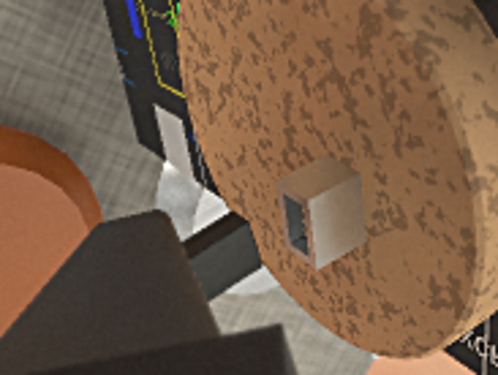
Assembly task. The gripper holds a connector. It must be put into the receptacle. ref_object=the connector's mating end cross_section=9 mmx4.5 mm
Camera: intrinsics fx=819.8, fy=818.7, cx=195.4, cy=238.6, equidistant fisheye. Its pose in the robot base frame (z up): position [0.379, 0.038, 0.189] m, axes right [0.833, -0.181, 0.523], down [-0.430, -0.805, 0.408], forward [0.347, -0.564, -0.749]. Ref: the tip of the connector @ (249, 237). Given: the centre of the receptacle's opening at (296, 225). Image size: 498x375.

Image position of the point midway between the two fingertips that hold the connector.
(159, 285)
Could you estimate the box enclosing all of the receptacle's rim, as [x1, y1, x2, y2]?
[282, 193, 309, 257]
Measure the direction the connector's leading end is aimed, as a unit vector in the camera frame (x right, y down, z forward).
[0.82, -0.52, 0.25]
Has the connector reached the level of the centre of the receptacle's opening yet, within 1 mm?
No
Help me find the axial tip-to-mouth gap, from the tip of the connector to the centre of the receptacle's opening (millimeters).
6.6 mm
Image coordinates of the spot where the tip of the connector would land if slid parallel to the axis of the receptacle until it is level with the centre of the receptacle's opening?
(284, 218)
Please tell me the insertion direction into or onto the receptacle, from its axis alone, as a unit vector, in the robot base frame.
[1.00, 0.00, 0.00]
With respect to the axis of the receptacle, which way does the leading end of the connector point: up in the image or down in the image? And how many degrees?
Up, 4.5 deg
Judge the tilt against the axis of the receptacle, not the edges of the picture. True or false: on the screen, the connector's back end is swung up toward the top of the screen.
False
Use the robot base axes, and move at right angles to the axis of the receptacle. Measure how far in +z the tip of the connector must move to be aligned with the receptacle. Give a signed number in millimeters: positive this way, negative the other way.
2.9
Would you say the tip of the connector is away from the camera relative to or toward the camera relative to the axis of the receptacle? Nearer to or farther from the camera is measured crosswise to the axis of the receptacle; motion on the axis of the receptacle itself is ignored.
Away
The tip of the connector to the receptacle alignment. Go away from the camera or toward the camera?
Toward
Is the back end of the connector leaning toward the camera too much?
No
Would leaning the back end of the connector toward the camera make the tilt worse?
No
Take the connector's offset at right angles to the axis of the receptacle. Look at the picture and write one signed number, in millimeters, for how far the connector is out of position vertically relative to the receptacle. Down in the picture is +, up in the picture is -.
-1.7 mm
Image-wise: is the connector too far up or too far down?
Too far up
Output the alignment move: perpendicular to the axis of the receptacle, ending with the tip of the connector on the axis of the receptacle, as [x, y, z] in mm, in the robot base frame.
[0.0, 0.2, 2.9]
